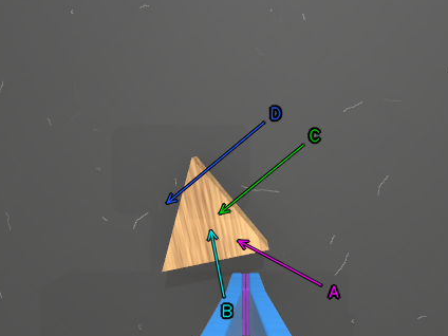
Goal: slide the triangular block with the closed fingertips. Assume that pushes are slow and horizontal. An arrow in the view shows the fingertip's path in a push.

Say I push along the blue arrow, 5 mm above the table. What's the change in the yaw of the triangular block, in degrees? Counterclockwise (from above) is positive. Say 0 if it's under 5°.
60
